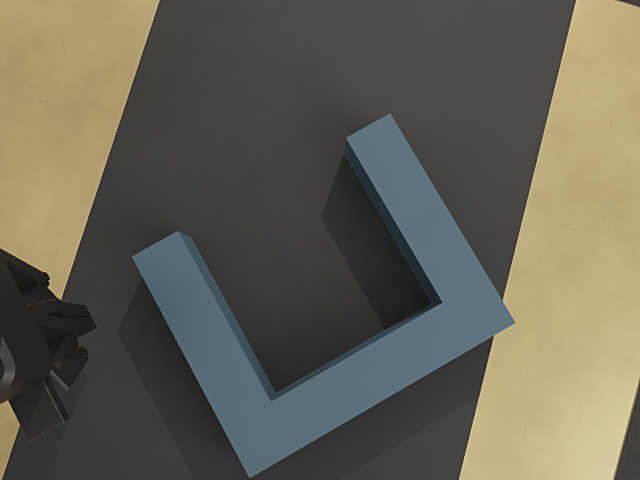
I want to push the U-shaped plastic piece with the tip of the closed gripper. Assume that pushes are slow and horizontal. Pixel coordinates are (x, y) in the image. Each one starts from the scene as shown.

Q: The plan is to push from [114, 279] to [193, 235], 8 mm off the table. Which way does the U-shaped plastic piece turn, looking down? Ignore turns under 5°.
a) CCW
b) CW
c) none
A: b

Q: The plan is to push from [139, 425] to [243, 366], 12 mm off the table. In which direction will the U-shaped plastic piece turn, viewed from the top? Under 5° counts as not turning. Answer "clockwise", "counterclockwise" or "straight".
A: straight

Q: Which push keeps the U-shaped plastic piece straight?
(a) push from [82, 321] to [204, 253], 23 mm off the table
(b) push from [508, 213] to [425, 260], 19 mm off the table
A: (b)
